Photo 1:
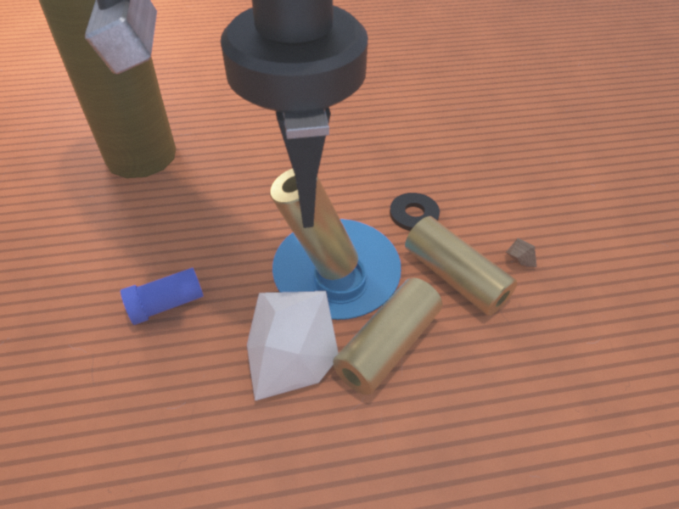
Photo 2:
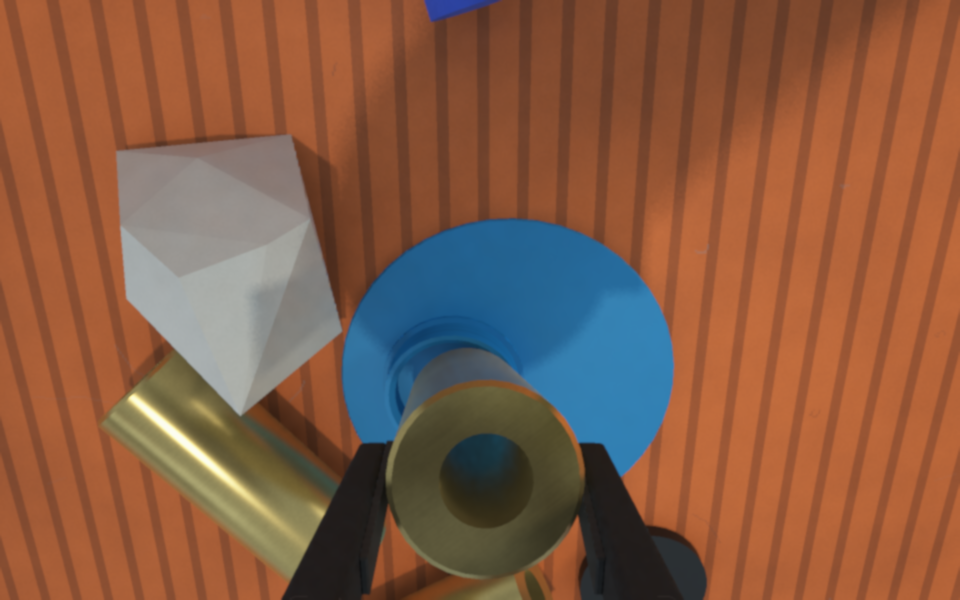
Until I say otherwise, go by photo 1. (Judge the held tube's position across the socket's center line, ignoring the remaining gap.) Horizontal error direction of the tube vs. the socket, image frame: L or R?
L
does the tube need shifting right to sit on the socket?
yes
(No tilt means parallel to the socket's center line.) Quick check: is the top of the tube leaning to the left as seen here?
Yes.
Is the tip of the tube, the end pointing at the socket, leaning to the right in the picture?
Yes
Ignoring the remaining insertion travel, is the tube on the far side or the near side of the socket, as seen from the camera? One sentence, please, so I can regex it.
It is on the far side.
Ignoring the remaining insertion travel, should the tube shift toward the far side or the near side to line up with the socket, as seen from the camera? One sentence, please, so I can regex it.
It should shift toward the near side.
